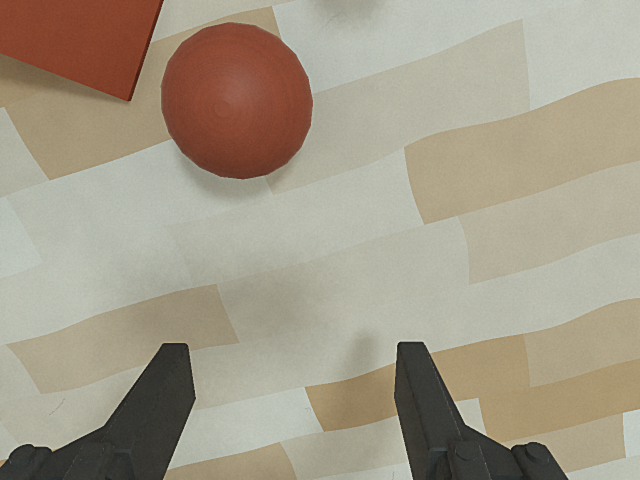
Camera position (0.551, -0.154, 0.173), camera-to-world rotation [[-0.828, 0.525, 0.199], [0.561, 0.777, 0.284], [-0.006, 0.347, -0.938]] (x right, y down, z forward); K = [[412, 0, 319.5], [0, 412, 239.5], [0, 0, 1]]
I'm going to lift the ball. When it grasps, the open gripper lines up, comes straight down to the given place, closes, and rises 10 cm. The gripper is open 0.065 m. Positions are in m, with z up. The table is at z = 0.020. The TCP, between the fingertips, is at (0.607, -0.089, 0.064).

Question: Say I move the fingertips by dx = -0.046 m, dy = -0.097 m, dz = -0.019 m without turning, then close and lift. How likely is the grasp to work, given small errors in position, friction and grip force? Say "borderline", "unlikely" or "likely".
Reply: unlikely
